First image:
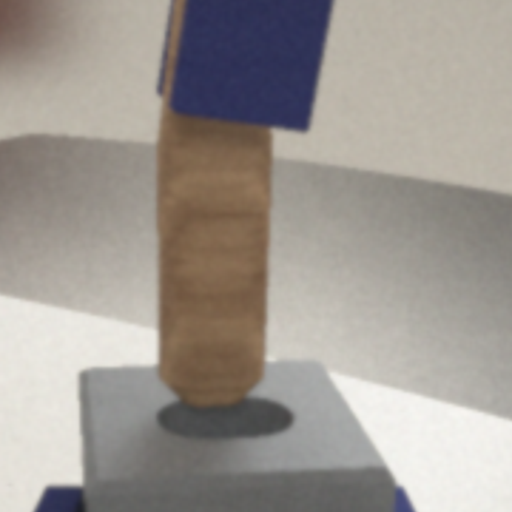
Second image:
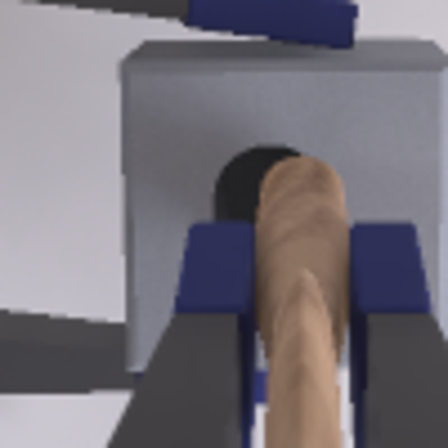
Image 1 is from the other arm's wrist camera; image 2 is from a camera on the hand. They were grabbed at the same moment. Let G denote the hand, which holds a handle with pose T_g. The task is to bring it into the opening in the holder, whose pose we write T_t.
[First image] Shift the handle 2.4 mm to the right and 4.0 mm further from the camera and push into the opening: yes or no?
No. That move goes the wrong way. Move the handle 2.4 mm to the right and 4.0 mm nearer to the camera. Then push it straight in.

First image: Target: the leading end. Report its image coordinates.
[211, 397]

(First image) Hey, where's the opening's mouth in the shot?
[225, 416]

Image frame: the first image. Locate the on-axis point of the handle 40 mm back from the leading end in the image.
[215, 147]

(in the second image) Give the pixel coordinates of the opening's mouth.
[271, 222]

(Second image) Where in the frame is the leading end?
[302, 212]

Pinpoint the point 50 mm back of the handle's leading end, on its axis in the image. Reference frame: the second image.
[302, 296]

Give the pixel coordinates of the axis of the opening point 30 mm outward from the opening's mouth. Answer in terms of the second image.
[265, 269]

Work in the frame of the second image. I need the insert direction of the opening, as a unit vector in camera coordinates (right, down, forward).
[0.00, -0.28, 0.96]

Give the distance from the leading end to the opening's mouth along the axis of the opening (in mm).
1.5 mm

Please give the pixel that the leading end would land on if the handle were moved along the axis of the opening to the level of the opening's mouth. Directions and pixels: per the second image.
[302, 210]

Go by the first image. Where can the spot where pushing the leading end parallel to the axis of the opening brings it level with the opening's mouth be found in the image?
[210, 406]

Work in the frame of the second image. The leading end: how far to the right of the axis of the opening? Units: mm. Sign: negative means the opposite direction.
4.3

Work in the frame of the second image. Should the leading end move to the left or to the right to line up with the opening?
left

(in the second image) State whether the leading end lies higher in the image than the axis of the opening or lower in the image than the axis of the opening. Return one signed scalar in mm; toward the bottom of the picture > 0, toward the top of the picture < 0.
-1.7

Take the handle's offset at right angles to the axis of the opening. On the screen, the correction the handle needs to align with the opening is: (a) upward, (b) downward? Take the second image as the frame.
(b) downward
